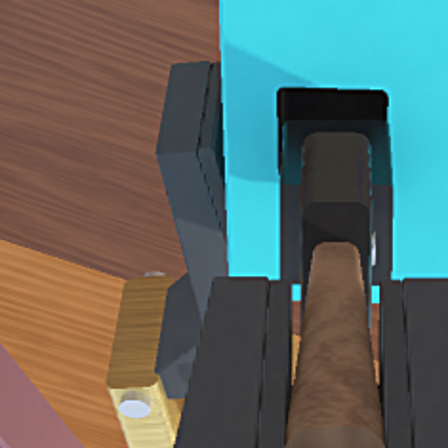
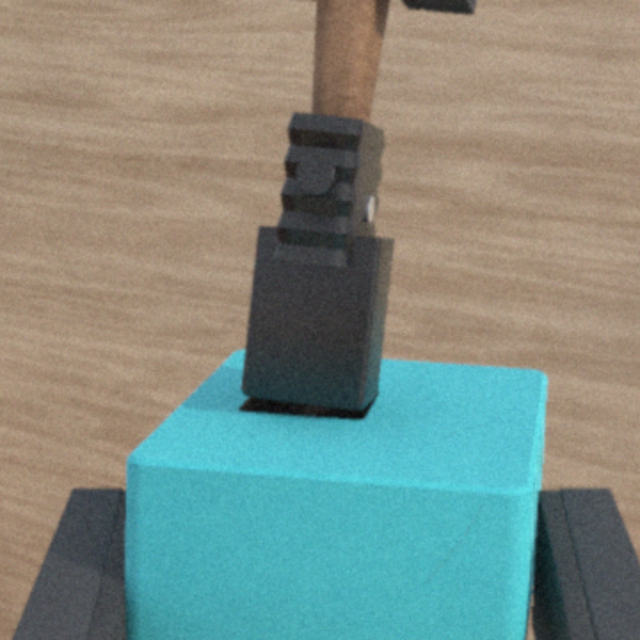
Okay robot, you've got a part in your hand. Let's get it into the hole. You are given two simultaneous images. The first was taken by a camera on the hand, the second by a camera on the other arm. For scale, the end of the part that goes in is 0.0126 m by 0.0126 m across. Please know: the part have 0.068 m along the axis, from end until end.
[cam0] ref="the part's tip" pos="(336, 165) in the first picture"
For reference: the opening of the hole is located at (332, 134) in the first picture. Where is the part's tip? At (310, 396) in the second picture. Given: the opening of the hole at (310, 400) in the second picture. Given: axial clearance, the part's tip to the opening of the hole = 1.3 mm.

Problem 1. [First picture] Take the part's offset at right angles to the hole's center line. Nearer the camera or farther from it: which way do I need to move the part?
Nearer the camera.

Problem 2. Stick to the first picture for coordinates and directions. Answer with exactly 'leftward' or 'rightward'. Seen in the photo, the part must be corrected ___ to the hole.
leftward

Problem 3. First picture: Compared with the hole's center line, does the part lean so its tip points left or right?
Left

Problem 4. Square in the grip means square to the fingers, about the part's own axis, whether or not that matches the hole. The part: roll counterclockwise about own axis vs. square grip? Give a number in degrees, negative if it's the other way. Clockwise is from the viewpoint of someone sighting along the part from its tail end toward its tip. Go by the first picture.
0

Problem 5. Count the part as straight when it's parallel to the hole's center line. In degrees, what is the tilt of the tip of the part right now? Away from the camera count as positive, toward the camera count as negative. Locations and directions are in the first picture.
+8°
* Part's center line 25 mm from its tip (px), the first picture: (335, 271)
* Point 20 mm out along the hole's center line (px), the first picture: (321, 236)
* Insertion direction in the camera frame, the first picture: [0.05, -0.47, 0.88]
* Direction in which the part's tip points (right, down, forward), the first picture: [0.00, -0.34, 0.94]
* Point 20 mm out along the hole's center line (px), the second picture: (317, 214)
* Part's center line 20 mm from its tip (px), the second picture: (331, 205)
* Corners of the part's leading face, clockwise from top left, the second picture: (242, 395), (265, 384), (374, 398), (359, 410)
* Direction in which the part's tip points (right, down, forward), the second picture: [-0.11, 0.99, 0.03]
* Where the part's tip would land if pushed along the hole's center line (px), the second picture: (310, 408)
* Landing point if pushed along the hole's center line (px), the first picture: (337, 159)

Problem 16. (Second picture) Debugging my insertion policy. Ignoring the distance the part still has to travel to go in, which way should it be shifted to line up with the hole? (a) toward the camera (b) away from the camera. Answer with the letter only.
b

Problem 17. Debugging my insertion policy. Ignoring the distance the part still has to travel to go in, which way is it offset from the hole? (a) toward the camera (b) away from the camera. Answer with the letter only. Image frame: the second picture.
a
